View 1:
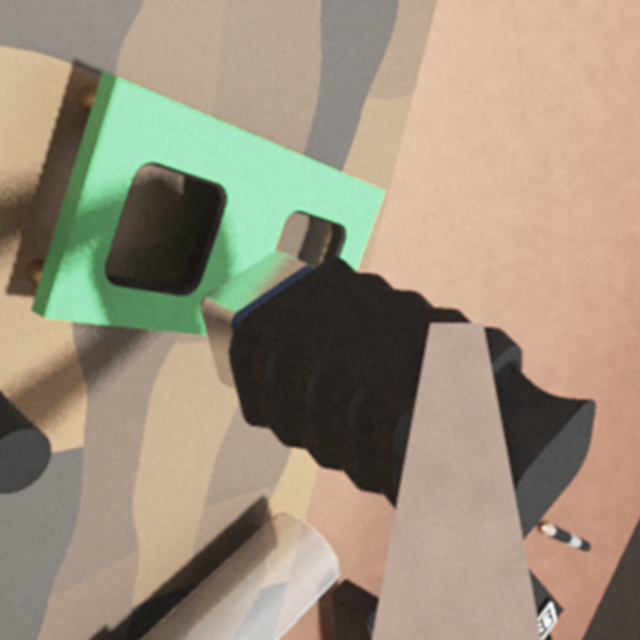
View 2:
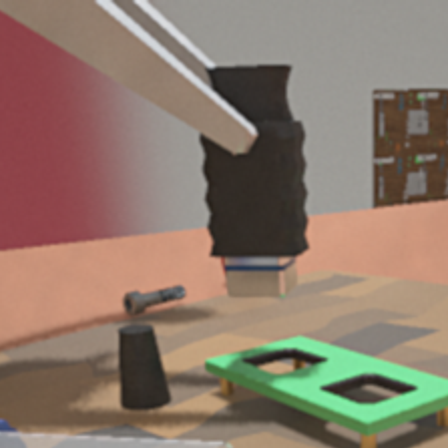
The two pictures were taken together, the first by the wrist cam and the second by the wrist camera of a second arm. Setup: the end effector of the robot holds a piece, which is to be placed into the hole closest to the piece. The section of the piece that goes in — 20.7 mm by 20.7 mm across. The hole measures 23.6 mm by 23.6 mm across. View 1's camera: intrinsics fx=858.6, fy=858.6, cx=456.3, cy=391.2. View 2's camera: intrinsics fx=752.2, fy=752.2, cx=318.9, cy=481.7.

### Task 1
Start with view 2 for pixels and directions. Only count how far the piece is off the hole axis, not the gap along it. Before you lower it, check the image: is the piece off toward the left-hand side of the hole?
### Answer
Yes

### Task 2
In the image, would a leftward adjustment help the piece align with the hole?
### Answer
No

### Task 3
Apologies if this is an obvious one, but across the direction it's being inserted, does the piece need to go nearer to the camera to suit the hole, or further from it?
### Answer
further

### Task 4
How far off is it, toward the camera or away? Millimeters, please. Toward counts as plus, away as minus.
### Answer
+4 mm
